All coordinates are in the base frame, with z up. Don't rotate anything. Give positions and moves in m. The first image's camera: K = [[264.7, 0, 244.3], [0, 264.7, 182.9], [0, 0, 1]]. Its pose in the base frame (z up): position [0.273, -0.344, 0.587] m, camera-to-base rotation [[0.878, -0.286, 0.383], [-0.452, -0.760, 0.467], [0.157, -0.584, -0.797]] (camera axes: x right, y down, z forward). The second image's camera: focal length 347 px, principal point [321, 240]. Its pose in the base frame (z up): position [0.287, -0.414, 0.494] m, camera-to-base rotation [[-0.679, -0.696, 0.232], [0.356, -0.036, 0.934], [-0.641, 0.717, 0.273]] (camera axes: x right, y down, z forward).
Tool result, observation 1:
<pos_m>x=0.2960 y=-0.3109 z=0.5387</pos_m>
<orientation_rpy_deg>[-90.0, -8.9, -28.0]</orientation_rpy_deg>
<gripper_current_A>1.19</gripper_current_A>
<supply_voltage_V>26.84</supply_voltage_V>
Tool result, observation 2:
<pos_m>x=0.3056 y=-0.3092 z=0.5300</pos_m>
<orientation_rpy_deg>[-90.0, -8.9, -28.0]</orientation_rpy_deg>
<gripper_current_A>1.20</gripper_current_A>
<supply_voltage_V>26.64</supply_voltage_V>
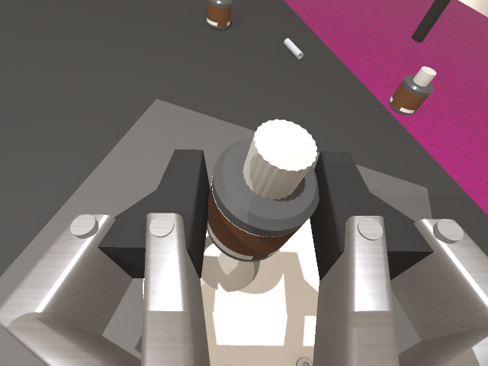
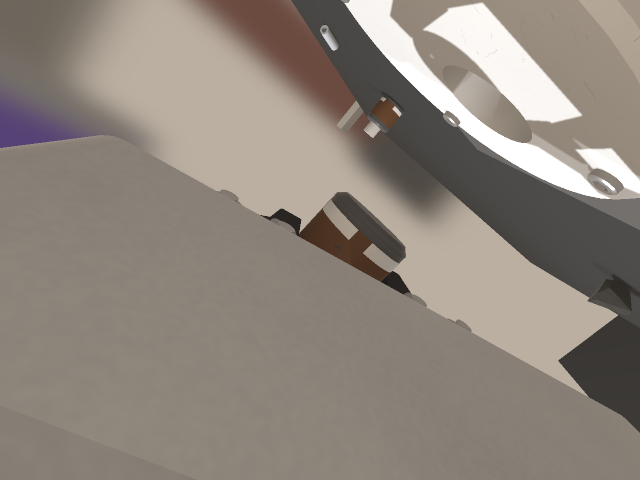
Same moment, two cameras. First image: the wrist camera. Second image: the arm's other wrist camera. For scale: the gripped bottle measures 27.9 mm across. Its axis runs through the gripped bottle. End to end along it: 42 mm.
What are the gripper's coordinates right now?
x=0.3056 y=-0.3092 z=0.5300

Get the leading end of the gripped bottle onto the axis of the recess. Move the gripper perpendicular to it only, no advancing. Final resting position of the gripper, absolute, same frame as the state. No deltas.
x=0.3056 y=-0.3059 z=0.5300

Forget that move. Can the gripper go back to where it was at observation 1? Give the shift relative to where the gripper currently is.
x=-0.0096 y=-0.0017 z=0.0087

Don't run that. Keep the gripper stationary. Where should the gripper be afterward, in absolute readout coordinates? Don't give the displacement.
x=0.3056 y=-0.3092 z=0.5300

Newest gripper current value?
1.20 A
